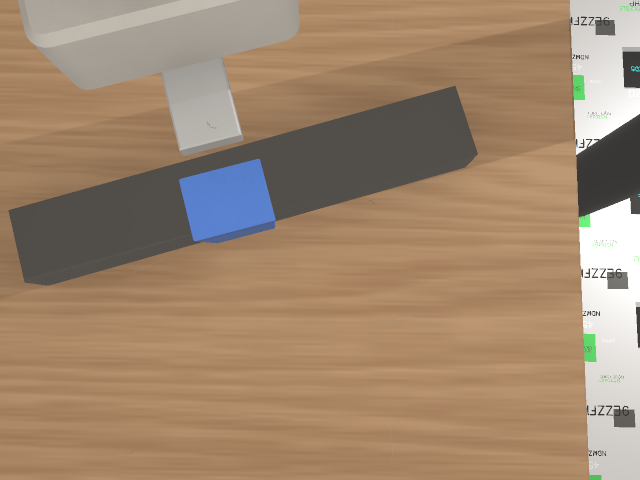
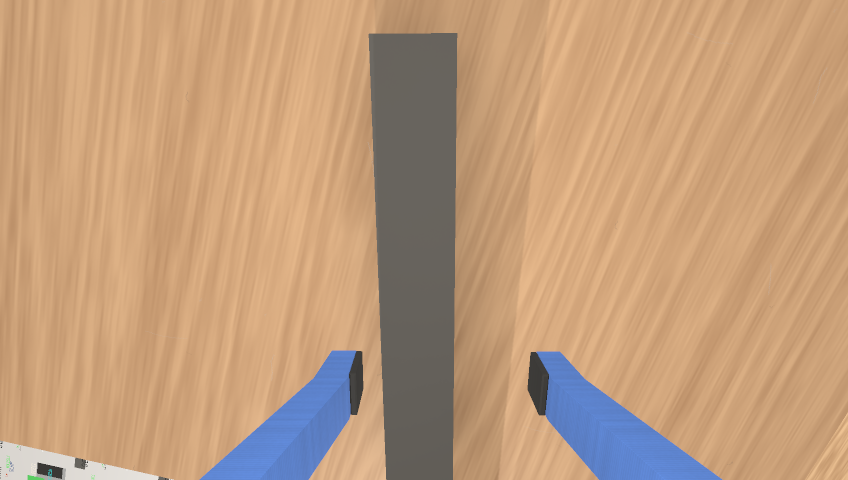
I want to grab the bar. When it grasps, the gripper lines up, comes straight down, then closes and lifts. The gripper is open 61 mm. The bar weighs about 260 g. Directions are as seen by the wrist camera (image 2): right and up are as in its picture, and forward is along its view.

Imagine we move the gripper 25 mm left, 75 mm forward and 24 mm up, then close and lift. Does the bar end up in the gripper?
No.

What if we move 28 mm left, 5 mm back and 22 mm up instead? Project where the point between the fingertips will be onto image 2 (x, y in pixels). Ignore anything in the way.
[367, 313]

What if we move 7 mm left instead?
[425, 370]
